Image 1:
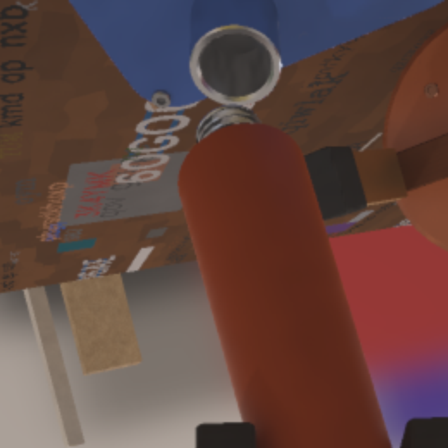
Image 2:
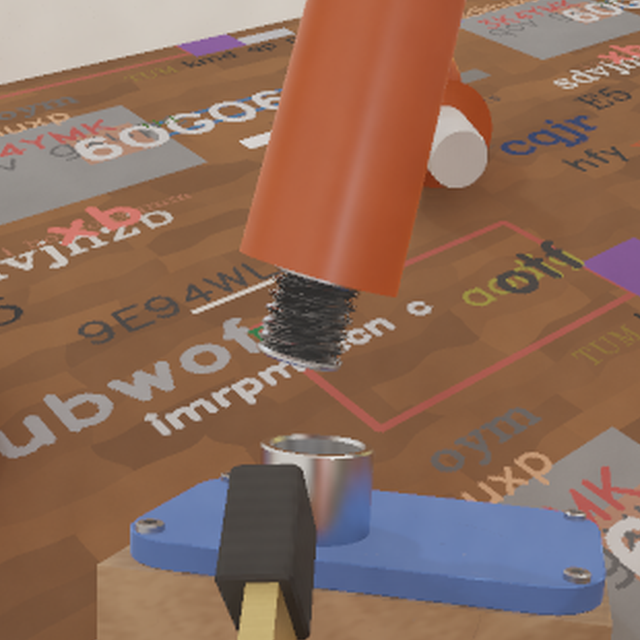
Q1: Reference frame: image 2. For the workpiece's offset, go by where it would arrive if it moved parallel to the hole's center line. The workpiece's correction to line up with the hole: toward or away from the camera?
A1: Away
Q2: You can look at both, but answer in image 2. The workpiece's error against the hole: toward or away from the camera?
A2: Toward
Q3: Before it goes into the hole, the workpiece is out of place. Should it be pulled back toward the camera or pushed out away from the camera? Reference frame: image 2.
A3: Pushed out
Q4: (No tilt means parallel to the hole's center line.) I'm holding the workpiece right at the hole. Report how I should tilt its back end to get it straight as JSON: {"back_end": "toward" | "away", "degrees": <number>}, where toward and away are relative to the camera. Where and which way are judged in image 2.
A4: {"back_end": "away", "degrees": 3}
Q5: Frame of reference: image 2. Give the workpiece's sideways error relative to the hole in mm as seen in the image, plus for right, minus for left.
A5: -4 mm
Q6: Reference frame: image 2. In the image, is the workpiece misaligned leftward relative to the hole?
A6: Yes
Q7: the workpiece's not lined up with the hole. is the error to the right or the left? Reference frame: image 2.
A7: to the left
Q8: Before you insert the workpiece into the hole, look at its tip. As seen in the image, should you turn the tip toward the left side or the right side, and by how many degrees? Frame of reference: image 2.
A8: The right side, 11 degrees
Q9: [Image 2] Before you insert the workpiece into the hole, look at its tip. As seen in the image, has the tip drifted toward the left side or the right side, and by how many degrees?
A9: The left side, 11 degrees
